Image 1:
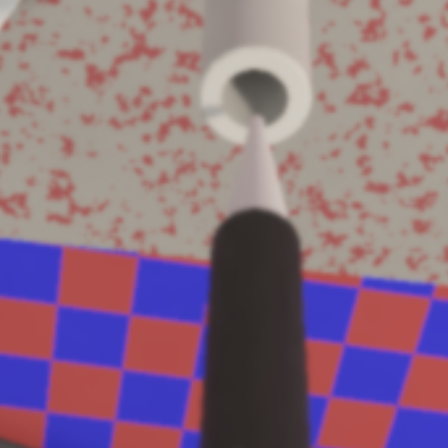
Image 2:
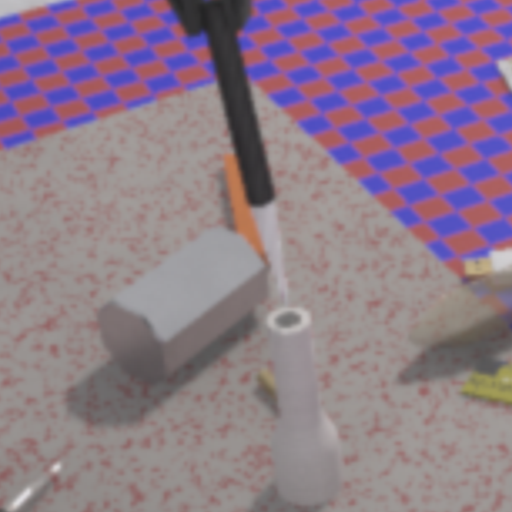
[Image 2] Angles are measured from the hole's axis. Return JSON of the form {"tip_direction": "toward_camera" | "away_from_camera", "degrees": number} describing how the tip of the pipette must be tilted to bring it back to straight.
{"tip_direction": "away_from_camera", "degrees": 10}
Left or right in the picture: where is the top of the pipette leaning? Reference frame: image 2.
Left
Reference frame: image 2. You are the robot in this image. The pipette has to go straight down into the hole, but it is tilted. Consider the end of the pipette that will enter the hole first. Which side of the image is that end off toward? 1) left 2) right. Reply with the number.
2
